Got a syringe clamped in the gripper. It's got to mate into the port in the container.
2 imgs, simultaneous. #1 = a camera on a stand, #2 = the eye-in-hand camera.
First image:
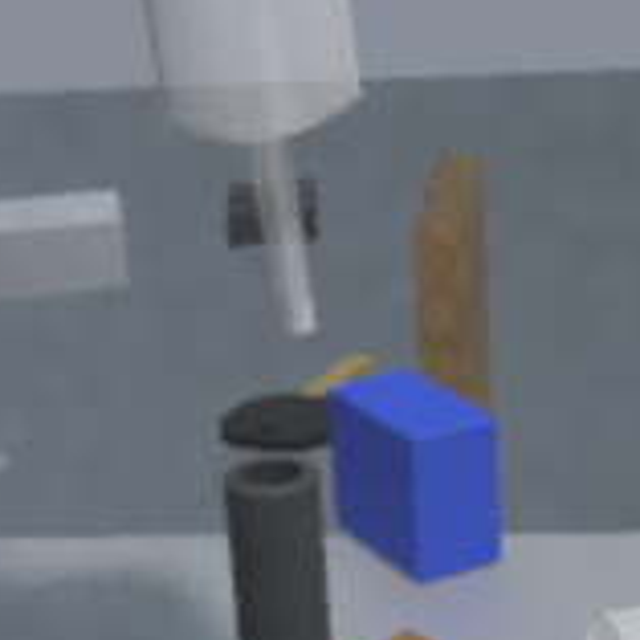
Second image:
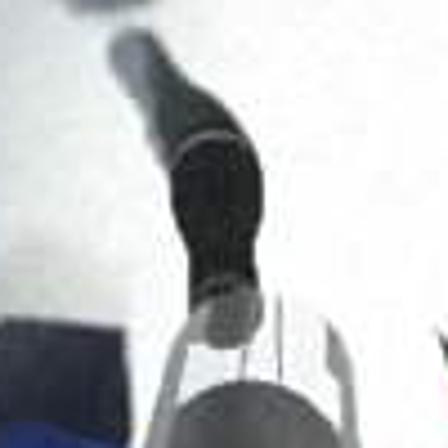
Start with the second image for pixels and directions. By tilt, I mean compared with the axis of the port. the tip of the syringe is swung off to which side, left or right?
right
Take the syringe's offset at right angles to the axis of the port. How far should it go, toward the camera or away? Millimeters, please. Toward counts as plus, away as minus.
-5.1 mm
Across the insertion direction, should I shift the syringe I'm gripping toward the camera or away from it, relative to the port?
I should shift it away from the camera.
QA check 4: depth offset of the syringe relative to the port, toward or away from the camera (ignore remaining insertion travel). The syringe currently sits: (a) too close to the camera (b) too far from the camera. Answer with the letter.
a
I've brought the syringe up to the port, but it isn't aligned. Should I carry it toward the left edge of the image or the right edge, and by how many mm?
The left edge, 5.3 mm
